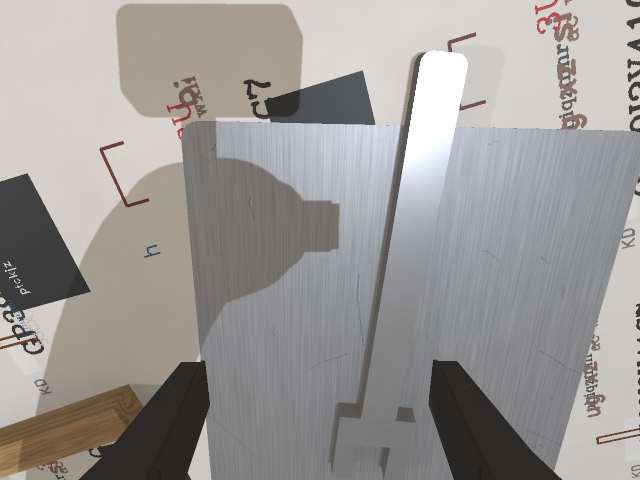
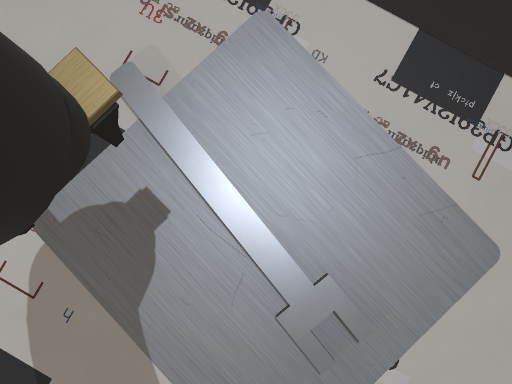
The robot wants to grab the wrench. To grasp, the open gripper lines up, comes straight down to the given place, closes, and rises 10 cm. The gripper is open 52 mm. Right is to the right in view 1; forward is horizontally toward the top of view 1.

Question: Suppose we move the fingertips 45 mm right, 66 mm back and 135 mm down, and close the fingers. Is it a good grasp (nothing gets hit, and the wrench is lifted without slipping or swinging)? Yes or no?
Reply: Yes
